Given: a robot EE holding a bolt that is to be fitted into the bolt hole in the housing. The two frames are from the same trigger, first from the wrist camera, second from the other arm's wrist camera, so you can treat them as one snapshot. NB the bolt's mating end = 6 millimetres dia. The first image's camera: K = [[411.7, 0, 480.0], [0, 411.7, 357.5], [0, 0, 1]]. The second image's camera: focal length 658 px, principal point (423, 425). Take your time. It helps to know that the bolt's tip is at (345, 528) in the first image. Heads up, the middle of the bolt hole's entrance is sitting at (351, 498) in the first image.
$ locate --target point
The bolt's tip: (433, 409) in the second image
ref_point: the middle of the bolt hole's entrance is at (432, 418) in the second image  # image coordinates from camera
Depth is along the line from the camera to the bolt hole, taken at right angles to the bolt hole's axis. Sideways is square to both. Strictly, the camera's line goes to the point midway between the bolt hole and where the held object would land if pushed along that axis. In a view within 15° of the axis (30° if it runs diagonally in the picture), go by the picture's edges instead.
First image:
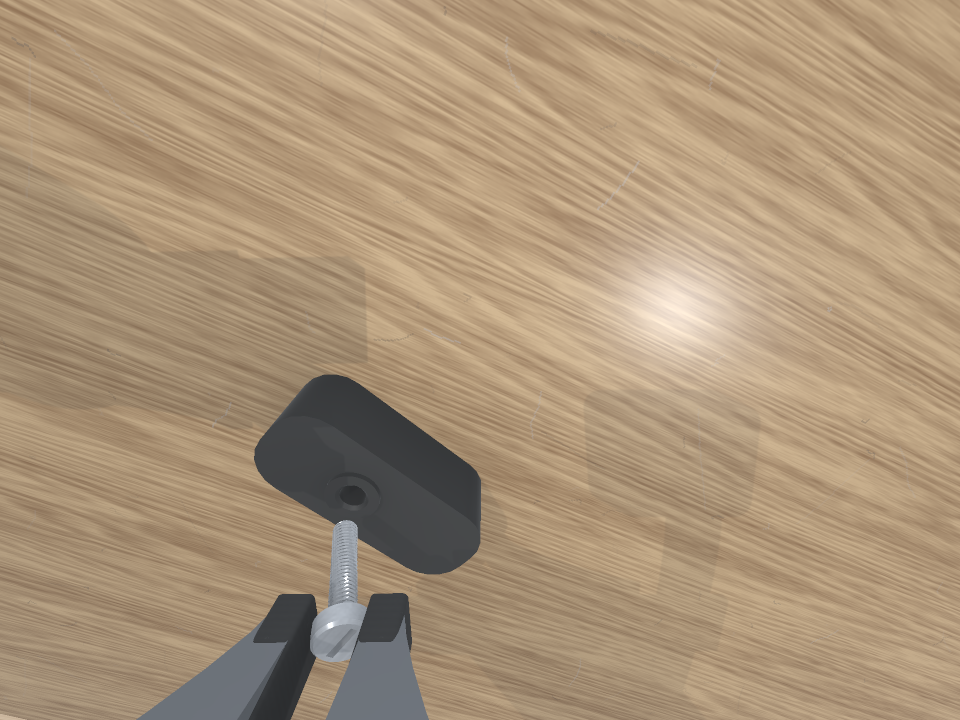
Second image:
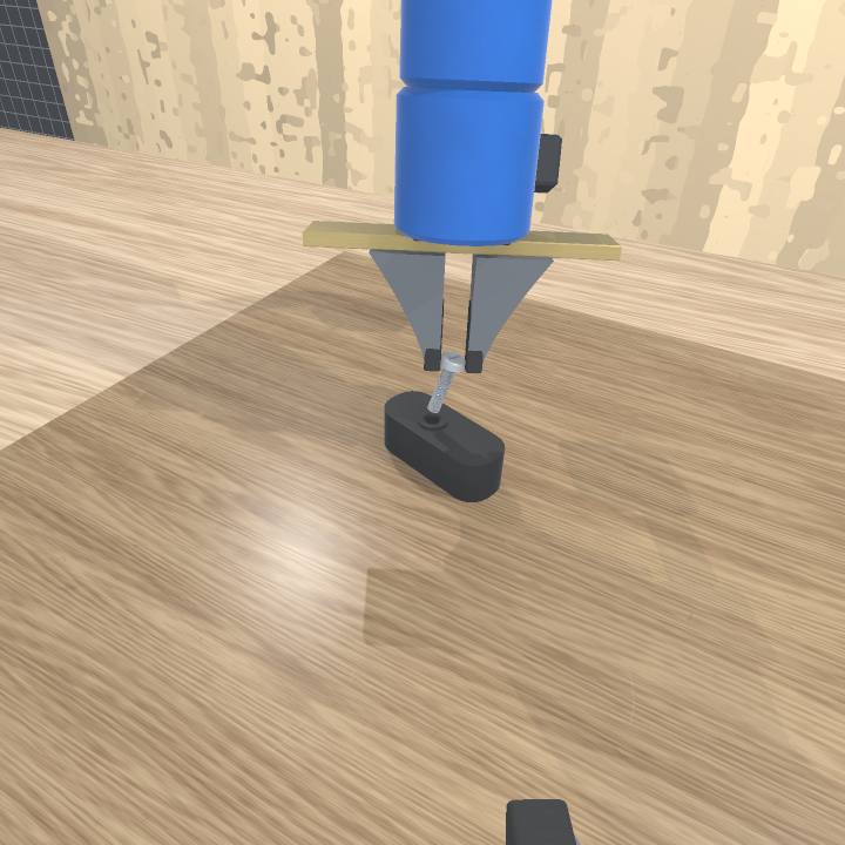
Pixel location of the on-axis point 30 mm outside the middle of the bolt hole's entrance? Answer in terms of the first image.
(307, 606)
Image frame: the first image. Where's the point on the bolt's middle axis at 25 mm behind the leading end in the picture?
(342, 621)
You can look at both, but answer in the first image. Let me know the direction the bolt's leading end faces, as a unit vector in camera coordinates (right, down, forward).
[-0.27, -0.37, 0.89]
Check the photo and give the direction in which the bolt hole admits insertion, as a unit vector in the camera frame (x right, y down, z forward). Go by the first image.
[0.01, -0.42, 0.91]
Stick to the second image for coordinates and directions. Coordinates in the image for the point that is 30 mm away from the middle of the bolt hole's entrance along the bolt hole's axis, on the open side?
(435, 365)
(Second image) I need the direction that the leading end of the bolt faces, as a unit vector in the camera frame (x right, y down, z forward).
[-0.31, 0.77, 0.56]
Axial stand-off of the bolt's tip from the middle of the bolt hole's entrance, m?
0.0077 m
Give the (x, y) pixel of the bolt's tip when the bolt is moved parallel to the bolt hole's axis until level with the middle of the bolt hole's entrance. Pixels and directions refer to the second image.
(432, 422)
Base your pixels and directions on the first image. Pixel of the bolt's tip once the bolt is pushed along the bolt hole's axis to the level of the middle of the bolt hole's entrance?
(354, 506)
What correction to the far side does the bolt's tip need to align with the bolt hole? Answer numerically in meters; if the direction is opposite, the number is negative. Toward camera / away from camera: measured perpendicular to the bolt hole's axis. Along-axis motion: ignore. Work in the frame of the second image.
0.0029
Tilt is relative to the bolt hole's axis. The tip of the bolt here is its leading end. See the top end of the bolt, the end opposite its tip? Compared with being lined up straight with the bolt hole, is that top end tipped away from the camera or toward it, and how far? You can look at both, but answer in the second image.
Away from the camera, 2 degrees.
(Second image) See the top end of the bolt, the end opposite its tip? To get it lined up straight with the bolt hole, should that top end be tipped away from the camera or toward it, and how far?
Toward the camera, 2 degrees.
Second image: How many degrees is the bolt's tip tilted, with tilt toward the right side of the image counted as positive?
-16°
